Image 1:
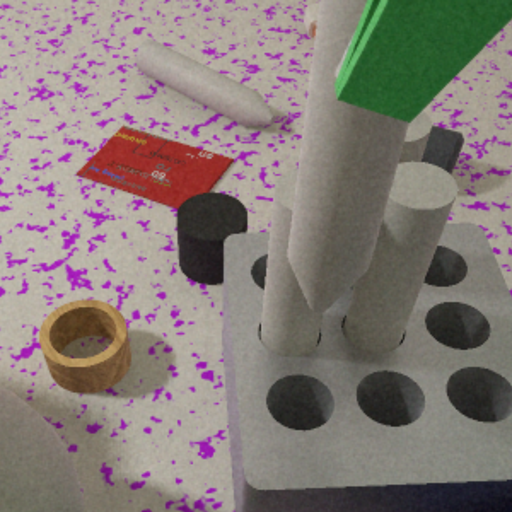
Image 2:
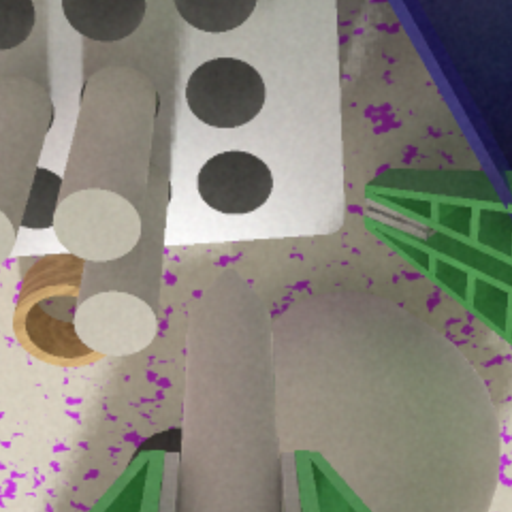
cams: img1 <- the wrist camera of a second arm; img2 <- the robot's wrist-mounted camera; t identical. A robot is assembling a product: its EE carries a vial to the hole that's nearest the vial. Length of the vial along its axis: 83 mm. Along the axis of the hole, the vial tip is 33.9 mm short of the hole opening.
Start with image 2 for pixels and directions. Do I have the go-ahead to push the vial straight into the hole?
No. Shift the vial 1 mm to the right. Then slide it straight in.
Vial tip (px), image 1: [318, 305]
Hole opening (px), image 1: [300, 401]
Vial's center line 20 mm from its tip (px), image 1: [334, 229]
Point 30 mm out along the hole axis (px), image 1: [316, 322]
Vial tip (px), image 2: [229, 276]
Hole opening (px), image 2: [234, 183]
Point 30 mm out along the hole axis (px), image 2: [235, 264]
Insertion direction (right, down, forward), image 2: [0.00, -0.53, 0.85]
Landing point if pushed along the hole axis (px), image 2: [230, 183]
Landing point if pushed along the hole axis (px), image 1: [300, 398]
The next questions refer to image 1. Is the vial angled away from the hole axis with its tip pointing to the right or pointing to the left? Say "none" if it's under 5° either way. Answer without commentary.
none
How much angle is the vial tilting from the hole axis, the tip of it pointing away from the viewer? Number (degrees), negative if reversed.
0
